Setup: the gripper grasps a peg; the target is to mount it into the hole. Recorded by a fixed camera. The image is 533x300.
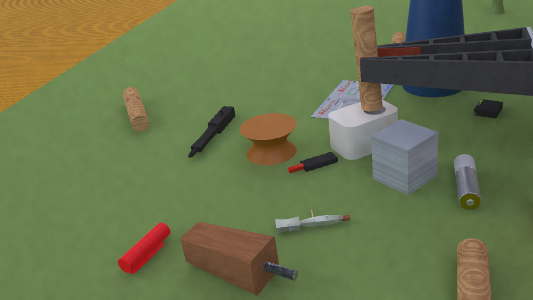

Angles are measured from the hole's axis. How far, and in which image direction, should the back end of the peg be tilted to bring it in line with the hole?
3° to the right

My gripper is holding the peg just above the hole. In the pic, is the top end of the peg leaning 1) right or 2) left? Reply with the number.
2

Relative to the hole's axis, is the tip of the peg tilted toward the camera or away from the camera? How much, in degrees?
toward, 1°

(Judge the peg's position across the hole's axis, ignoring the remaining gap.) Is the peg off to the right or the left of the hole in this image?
The left

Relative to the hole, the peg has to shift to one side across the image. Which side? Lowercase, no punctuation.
right

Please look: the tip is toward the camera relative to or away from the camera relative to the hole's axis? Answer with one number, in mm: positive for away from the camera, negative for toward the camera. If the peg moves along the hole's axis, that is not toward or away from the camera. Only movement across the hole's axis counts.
-0.7
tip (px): [371, 106]
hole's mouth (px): [374, 109]
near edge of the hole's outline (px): [374, 114]
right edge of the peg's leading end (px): [382, 105]
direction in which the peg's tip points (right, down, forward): [0.18, 0.87, 0.47]
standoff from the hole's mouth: 3.3 mm
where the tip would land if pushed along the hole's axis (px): [372, 110]
